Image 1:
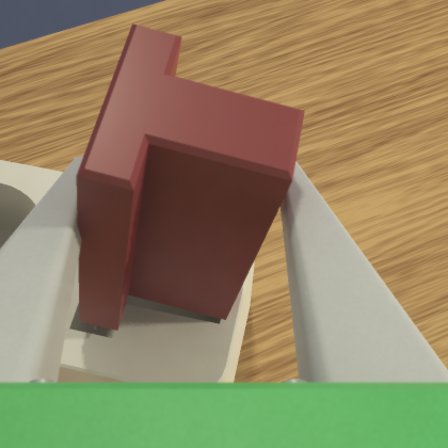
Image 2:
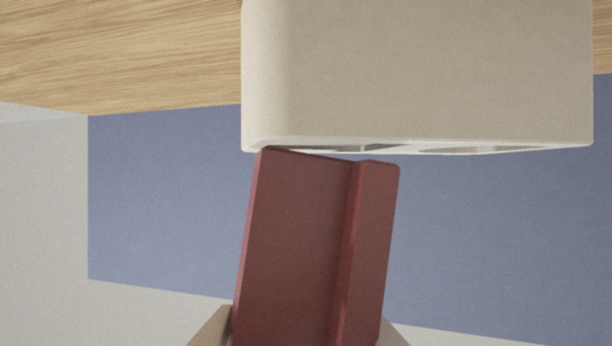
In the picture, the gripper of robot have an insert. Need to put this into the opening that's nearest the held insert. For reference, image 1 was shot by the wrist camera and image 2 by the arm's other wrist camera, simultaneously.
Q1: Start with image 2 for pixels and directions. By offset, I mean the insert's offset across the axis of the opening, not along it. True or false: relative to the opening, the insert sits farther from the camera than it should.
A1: False

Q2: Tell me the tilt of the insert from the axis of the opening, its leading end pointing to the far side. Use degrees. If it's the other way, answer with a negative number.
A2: 4

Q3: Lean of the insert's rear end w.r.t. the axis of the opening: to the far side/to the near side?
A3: Near side

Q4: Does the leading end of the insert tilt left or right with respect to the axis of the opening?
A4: Right

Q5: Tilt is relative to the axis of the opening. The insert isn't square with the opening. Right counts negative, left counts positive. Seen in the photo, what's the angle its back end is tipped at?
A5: 8°
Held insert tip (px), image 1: [165, 276]
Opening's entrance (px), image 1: [158, 279]
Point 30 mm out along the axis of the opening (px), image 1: [151, 227]
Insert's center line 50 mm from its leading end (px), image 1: [185, 190]
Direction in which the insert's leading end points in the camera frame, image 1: [-0.14, 0.50, 0.85]
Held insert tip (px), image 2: [318, 157]
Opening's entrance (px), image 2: [325, 147]
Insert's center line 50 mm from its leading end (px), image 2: [296, 311]
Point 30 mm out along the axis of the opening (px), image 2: [325, 238]
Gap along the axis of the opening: 0.32 cm
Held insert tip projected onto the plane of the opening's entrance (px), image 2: [318, 147]
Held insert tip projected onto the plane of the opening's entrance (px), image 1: [166, 281]

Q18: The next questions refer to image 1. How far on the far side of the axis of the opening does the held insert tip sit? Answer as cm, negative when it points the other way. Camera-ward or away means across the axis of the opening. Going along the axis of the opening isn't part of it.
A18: -0.11
